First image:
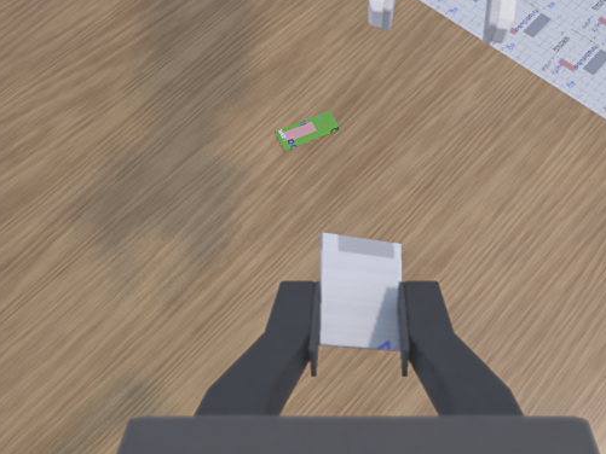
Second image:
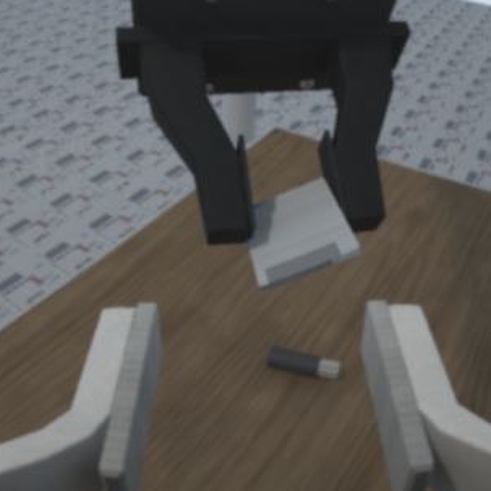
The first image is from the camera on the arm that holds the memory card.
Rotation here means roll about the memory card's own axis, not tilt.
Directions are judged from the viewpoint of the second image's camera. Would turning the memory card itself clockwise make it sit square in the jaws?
Yes
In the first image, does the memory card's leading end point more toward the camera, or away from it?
Away
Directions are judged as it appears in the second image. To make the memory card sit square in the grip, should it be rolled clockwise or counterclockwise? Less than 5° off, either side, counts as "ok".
Clockwise
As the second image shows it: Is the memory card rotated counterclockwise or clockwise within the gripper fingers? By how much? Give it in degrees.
Counterclockwise, 21°
